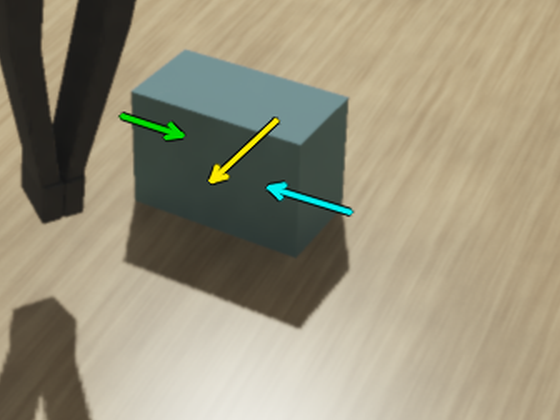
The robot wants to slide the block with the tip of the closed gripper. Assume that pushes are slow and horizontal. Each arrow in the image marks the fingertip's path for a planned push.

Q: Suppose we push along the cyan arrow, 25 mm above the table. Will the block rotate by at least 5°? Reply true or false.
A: true
